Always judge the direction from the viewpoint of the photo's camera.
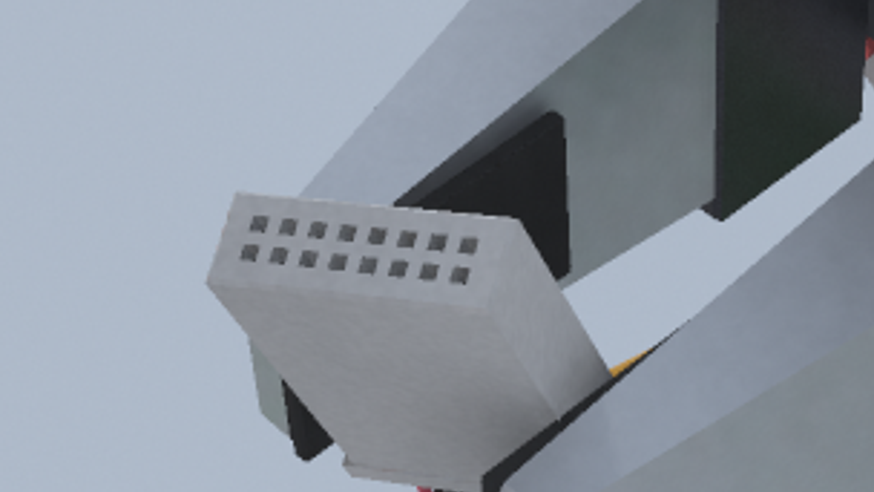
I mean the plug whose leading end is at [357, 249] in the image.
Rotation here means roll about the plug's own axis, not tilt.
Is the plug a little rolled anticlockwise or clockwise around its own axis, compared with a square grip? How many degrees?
29.8° anticlockwise

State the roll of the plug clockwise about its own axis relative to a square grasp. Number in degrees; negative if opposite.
-29.8
